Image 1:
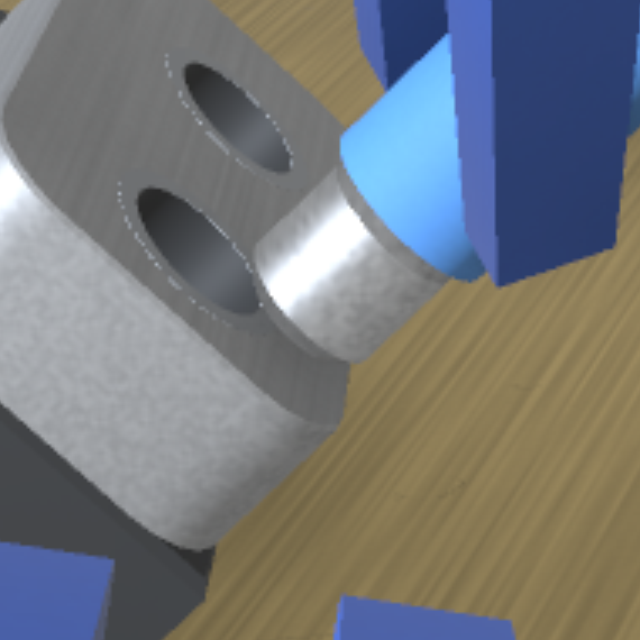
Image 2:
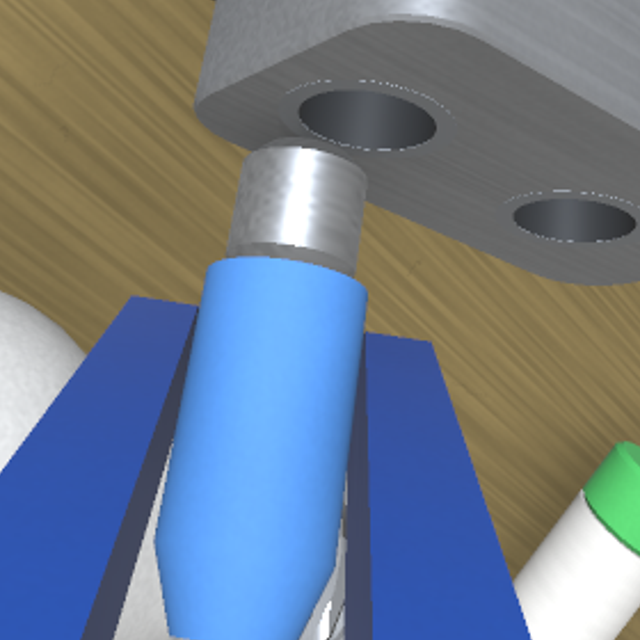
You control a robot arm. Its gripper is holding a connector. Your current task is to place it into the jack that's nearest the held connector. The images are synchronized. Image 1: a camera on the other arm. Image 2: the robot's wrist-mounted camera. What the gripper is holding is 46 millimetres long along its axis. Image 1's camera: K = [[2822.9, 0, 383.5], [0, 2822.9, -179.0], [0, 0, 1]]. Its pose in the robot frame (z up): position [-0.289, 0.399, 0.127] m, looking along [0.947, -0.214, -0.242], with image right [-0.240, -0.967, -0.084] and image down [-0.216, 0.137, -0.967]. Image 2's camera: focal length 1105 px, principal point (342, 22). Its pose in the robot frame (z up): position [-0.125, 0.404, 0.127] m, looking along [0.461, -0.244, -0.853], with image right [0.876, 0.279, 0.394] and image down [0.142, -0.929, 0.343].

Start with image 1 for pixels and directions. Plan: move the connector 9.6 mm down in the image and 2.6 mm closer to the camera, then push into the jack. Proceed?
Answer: Not yet. That move goes the wrong way. Shift the connector 9.6 mm up in the image and 2.6 mm closer to the camera. Then push it straight in.
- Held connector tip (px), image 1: (295, 316)
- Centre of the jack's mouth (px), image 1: (199, 251)
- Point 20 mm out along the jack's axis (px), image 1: (363, 90)
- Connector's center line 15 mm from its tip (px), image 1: (419, 198)
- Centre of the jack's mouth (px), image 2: (367, 121)
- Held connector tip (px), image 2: (307, 155)
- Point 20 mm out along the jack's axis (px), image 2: (341, 319)
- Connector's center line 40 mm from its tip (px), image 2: (241, 571)
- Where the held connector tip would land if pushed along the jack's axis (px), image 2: (309, 145)
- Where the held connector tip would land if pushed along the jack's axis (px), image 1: (285, 326)

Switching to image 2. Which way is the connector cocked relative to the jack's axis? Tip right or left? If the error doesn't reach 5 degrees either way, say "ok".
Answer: ok
